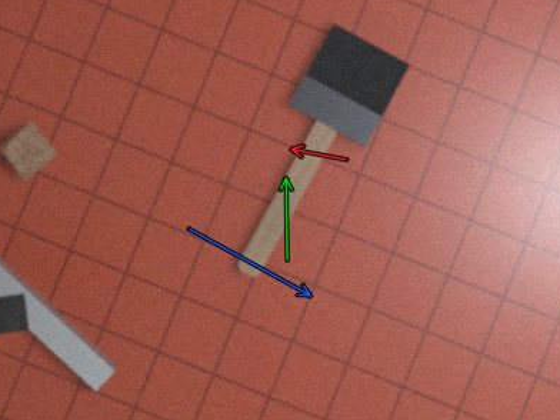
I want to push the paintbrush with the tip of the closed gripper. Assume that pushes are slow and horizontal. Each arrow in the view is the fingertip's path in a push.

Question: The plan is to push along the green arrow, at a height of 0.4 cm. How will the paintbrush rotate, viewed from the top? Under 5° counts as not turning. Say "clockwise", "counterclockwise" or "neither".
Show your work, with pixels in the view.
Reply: The push goes from (287, 260) to (286, 178).
In the view, it goes mostly up.
The center of mass is at (327, 126).
The push's line passes left of the center of mass.
Pushing up, left of the center of mass, turns it clockwise.
Answer: clockwise
